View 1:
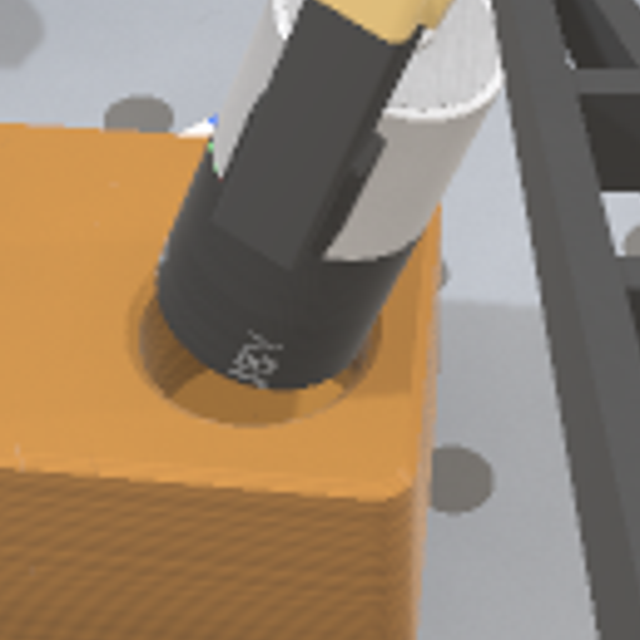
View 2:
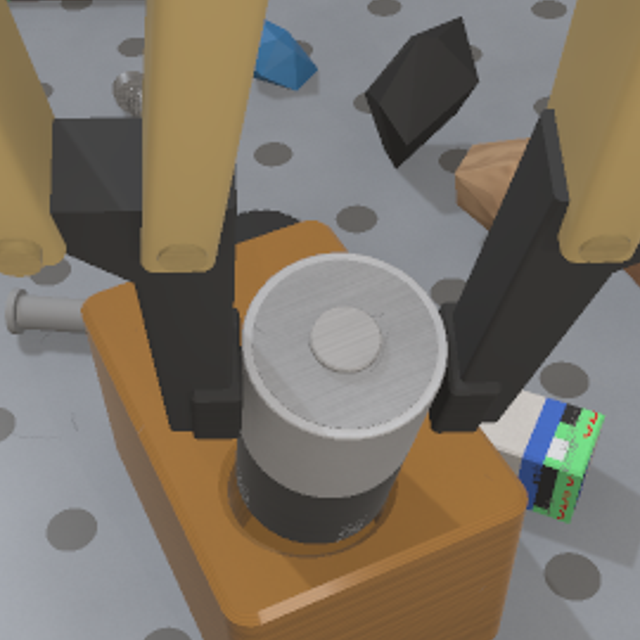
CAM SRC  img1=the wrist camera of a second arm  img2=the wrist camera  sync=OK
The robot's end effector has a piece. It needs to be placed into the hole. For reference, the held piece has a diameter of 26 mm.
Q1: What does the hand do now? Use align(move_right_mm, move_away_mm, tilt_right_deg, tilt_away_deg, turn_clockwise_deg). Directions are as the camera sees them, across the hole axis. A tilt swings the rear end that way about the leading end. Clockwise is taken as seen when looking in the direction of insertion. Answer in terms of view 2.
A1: align(-1.0, 0.5, -5, 18, 0)
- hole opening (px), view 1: (253, 325)
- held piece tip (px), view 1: (260, 299)
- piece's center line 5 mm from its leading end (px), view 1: (272, 274)
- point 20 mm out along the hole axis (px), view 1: (248, 210)
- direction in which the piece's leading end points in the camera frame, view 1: [-0.26, 0.69, 0.68]
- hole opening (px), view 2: (307, 480)
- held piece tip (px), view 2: (313, 469)
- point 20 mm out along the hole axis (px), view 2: (304, 406)
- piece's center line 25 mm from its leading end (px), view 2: (326, 414)
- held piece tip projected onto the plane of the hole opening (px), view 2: (313, 483)
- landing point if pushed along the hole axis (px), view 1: (261, 321)
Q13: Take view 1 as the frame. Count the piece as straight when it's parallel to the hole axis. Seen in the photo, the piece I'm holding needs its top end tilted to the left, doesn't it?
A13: Yes
